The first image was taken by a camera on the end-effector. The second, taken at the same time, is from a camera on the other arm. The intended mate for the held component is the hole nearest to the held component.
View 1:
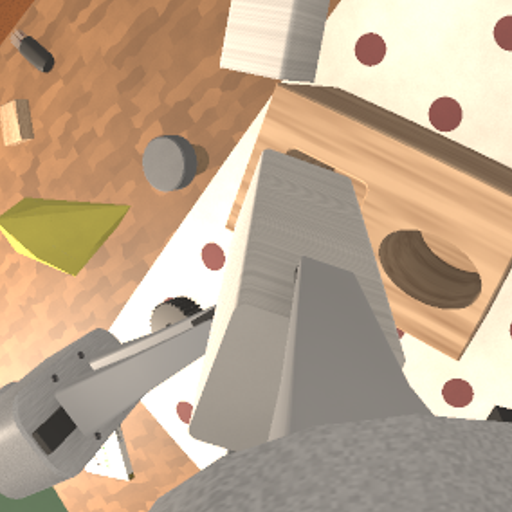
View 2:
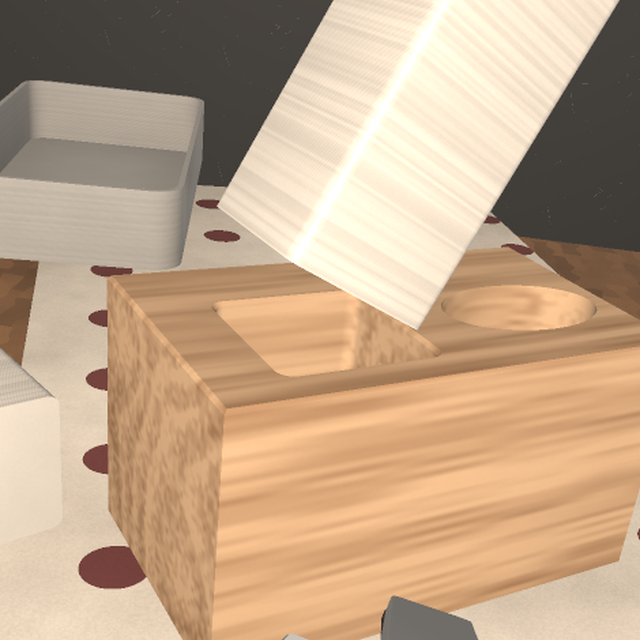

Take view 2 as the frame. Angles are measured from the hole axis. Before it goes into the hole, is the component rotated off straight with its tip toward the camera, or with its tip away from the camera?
It's rotated with its tip toward the camera.
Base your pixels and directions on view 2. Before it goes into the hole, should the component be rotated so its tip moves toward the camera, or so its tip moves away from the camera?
It should be rotated so its tip moves away from the camera.
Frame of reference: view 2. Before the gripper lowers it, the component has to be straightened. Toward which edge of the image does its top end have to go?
Left
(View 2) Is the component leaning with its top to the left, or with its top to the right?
Top to the right
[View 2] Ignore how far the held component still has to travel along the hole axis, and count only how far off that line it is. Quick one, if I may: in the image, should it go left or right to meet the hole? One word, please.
right
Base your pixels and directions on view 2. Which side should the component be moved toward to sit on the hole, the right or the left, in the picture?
right
